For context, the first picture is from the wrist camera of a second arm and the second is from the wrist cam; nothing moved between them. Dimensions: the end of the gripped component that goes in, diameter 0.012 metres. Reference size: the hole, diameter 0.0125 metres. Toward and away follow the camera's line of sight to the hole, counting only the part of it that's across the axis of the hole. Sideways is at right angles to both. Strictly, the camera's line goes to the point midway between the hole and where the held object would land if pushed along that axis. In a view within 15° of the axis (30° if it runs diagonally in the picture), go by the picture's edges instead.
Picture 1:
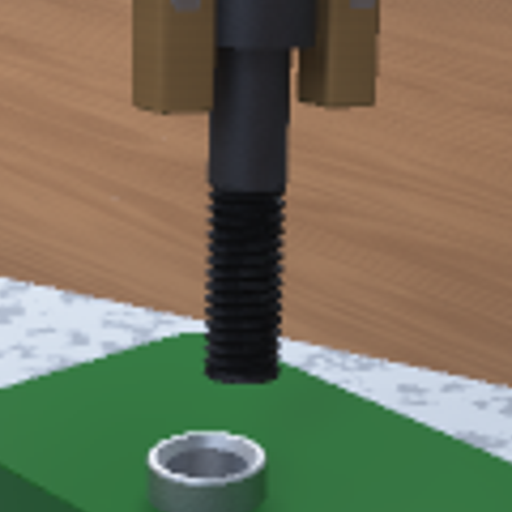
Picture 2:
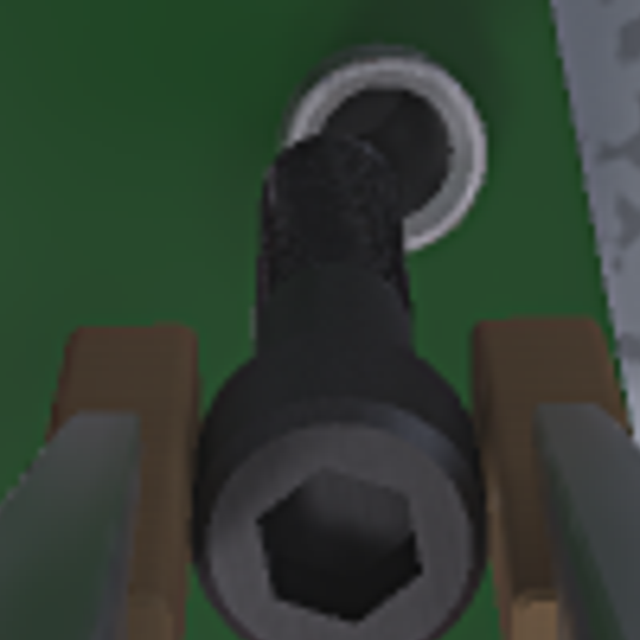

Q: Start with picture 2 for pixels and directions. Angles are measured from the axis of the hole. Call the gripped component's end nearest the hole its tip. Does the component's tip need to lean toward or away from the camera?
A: It needs to lean away from the camera.

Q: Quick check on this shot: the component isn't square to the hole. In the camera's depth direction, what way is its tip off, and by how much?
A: Toward the camera, 3.2°

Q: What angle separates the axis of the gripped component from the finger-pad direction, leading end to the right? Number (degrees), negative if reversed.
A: 0.0

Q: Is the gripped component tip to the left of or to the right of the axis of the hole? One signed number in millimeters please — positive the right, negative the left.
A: -6.0

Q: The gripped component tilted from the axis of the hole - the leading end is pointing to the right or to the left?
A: right

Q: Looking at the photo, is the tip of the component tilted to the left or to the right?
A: To the right.
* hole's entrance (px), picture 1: (206, 456)
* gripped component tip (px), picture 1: (241, 375)
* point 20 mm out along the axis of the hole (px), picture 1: (205, 333)
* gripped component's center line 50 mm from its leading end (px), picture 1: (251, 36)
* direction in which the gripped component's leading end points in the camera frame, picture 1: [-0.05, 0.94, 0.34]
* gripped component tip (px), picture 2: (329, 196)
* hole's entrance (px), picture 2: (386, 157)
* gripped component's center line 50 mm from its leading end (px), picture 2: (337, 470)
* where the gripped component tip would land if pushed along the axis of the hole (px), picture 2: (315, 164)
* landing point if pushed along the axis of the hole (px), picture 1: (241, 446)

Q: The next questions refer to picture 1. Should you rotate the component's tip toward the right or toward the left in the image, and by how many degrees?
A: Toward the right, 1.9°
